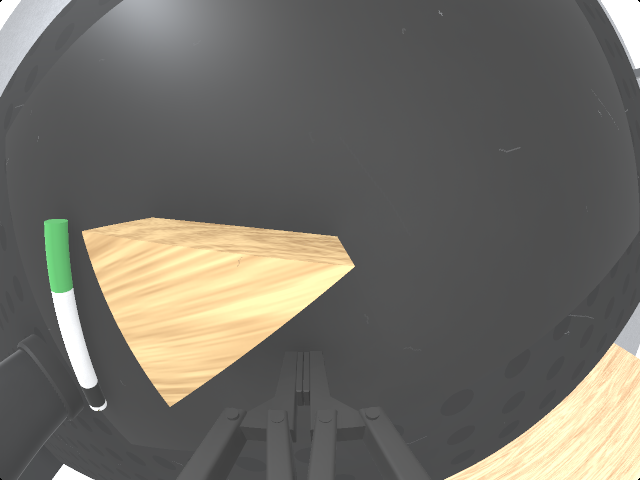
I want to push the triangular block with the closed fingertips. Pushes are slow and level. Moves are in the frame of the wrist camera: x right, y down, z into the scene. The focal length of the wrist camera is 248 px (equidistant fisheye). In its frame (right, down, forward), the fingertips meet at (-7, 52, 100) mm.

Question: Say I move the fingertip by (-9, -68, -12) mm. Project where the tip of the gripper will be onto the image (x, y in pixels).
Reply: (276, 198)

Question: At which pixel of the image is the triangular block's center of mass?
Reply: (202, 290)

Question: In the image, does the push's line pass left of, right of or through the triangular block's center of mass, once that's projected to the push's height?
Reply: Right of it

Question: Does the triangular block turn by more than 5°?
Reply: Yes.
